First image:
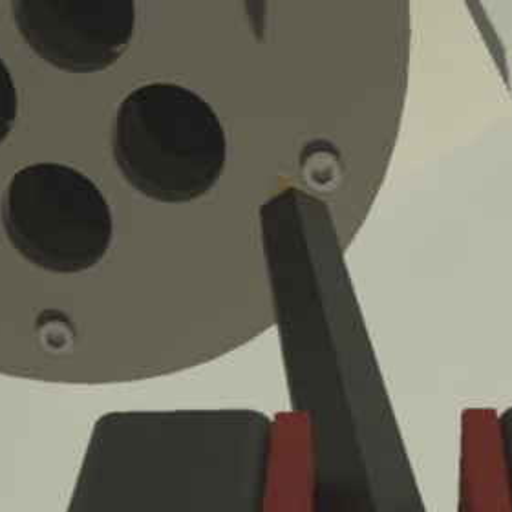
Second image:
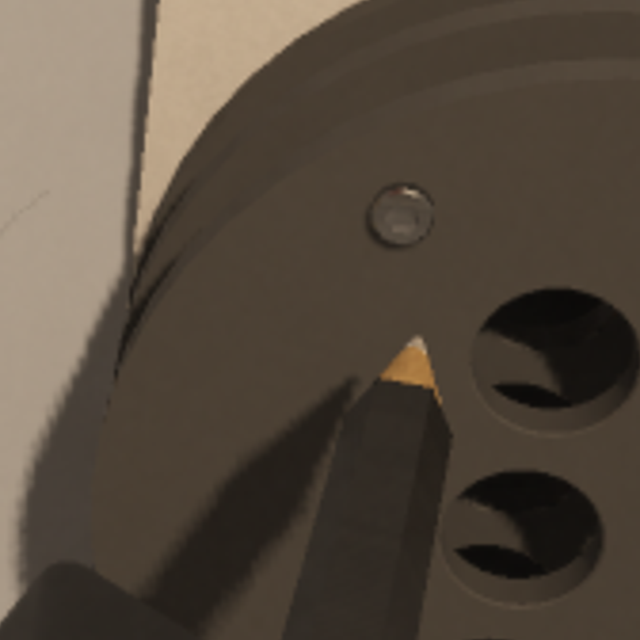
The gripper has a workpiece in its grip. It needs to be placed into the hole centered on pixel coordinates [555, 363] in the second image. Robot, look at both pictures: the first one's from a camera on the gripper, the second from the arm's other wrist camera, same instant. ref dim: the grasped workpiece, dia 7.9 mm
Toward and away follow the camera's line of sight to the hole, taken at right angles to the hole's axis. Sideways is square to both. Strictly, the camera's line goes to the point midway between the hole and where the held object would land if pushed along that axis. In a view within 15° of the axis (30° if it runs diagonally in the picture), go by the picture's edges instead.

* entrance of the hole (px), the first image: (167, 144)
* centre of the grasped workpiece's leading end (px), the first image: (282, 175)
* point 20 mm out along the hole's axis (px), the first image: (139, 196)
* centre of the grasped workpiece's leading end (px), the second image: (417, 341)
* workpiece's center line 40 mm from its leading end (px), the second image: (358, 600)
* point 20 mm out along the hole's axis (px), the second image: (572, 497)
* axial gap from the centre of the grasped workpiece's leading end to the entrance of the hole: 12.8 mm
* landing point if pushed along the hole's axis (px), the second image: (416, 263)
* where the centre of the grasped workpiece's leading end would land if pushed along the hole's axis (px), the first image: (289, 143)
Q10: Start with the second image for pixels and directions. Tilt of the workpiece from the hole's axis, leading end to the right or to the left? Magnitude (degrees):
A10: right, 5.2°
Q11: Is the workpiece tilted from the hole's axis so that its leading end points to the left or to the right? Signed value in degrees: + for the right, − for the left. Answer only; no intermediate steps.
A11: 5.2
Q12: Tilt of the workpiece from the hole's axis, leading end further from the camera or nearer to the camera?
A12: further
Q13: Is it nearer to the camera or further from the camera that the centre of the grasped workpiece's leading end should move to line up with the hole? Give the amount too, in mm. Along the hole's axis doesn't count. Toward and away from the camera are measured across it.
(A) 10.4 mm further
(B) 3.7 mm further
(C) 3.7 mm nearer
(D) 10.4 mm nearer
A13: A
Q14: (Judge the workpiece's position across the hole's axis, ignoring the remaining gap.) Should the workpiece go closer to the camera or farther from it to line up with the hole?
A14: Farther
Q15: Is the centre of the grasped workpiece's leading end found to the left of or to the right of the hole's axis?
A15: left
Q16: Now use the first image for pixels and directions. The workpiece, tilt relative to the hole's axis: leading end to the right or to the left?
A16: left
